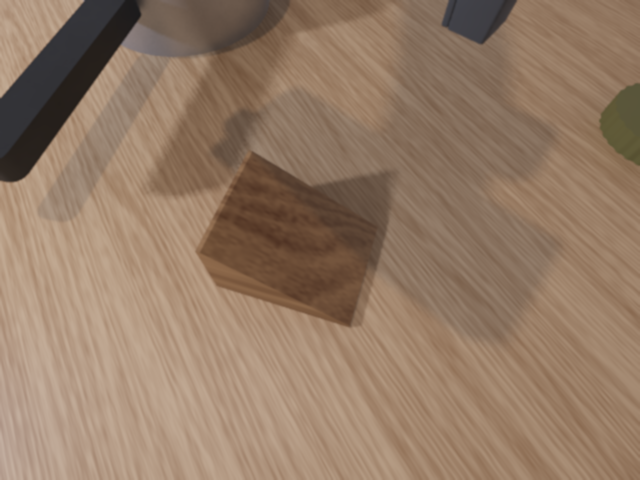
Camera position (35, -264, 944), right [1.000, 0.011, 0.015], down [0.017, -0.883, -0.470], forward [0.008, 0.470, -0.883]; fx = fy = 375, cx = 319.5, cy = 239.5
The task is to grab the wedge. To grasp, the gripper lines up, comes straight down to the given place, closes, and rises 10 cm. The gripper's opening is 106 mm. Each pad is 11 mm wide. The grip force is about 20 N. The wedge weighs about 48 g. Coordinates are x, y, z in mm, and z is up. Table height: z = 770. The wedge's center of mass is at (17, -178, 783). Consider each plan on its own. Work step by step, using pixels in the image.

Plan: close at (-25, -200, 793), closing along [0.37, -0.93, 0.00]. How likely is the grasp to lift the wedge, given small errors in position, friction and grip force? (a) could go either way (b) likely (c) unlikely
Open fingertips: (158, 179) and (205, 394)
Their height above the table: 23 mm
Way in: clear.
Between the pads: nothing. They close 5 mm to the side of it.
Answer: c

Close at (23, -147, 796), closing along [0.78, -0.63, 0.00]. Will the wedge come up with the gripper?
Open fingertips: (218, 121) and (381, 233)
Their height above the table: 26 mm
Way in: clear.
The fingers overlap it by 6 mm from their tips.
They meet a corner or a slope.
That's too steep for friction to hold.
Answer: No.
